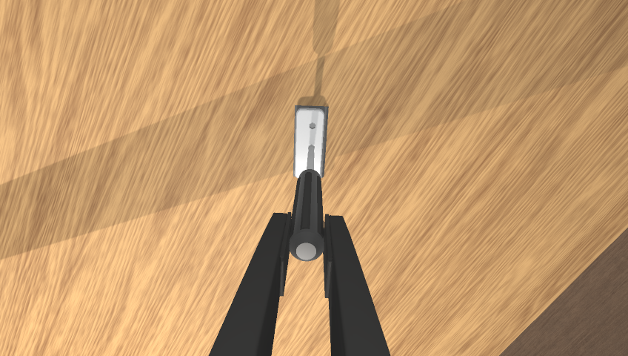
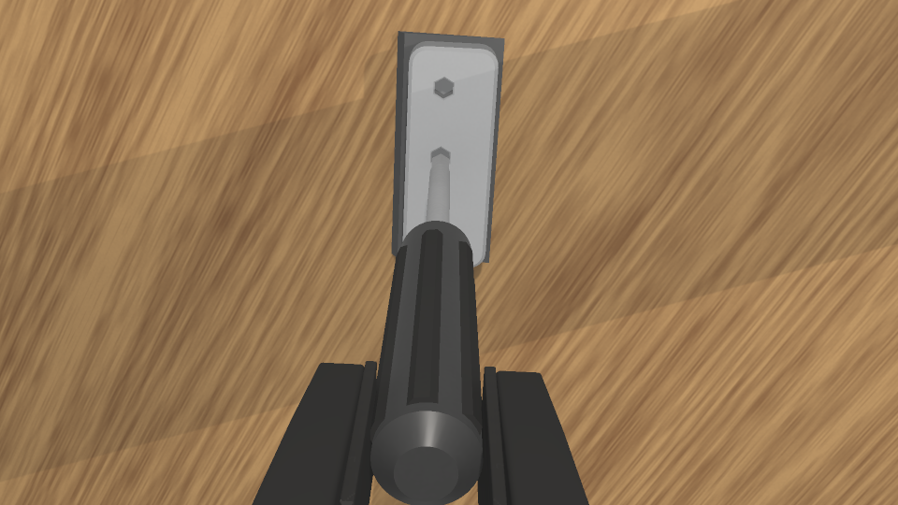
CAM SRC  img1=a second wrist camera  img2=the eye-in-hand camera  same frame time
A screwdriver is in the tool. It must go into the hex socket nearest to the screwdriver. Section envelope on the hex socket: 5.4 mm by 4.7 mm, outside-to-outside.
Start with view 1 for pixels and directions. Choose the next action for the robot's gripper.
It's lined up and straight, so slide it straight in.
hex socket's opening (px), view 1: (311, 147)
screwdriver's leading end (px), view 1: (311, 149)
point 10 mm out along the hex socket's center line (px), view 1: (311, 151)
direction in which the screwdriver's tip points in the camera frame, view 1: [0.01, -0.37, 0.93]
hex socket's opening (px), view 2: (440, 157)
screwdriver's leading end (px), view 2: (440, 162)
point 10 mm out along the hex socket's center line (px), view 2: (439, 168)
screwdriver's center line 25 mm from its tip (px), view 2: (439, 191)
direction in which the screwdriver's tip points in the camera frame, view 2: [0.00, -0.36, 0.93]
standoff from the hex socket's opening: 4.8 mm
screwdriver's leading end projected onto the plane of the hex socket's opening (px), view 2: (440, 157)
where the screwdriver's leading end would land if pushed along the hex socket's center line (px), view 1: (311, 147)
